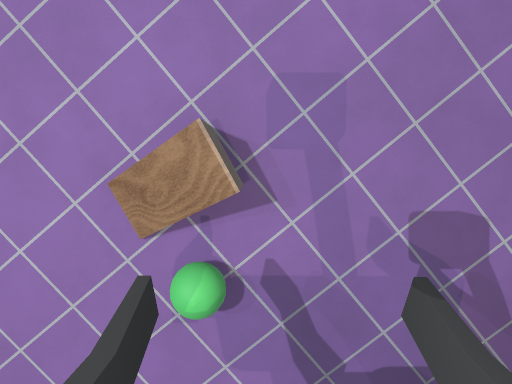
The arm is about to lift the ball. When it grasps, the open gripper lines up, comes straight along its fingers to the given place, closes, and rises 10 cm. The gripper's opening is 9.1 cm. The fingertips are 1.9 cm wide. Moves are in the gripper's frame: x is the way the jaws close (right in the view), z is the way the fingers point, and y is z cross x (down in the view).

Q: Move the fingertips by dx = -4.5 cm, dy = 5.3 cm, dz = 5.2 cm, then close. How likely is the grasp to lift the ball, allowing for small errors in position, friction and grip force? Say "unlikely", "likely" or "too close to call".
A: likely

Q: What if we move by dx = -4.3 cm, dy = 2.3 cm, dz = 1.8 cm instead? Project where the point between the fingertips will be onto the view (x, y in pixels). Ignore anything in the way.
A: [181, 302]

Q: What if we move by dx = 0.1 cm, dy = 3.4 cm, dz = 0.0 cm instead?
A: [279, 357]

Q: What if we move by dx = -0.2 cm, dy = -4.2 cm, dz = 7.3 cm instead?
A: [271, 128]

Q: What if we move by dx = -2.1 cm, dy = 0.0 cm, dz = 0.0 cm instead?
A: [223, 296]
